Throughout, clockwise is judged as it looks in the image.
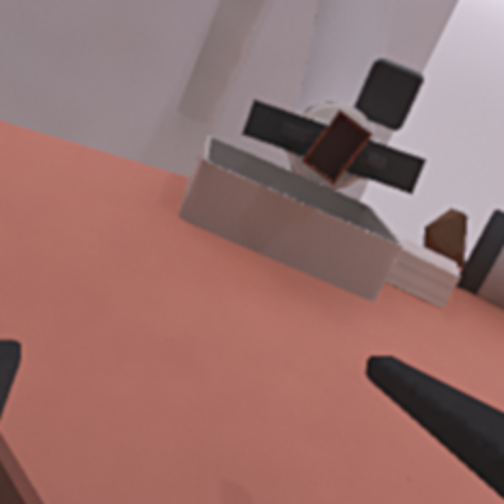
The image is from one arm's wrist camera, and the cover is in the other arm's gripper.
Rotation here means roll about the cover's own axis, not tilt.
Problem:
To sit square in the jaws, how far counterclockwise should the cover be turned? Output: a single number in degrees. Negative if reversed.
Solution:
16.7
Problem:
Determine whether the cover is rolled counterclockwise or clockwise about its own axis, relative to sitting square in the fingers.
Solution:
clockwise
